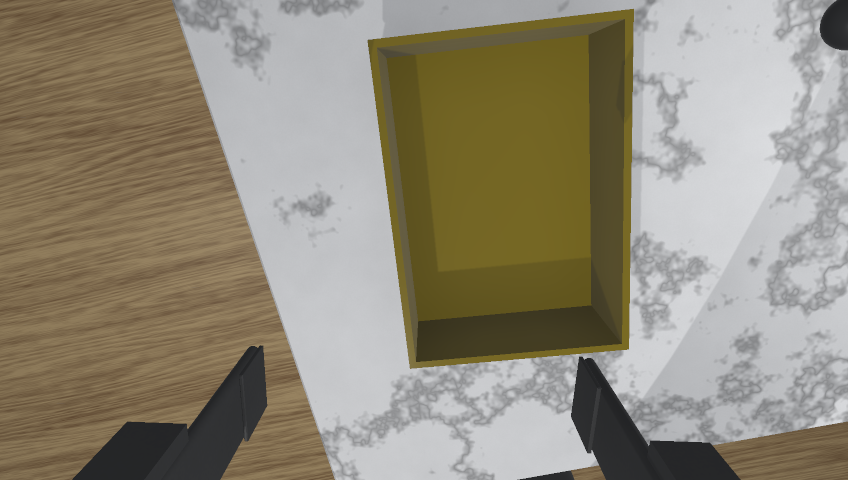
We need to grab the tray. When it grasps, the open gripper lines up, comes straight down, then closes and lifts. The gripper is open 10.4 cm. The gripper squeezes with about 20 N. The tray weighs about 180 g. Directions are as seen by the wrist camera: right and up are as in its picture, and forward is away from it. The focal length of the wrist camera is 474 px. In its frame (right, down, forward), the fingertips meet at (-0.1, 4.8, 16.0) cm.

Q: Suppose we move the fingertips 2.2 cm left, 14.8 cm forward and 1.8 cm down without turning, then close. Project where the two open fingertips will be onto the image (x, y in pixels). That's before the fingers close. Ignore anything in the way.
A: (308, 338) and (468, 344)

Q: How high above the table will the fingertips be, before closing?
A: 2.4 cm

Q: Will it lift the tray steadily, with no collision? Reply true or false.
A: false
